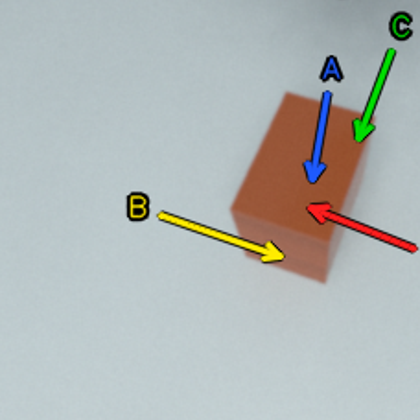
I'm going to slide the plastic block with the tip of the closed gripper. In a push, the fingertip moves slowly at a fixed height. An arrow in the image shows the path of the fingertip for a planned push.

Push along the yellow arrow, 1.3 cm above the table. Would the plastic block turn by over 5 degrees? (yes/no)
yes
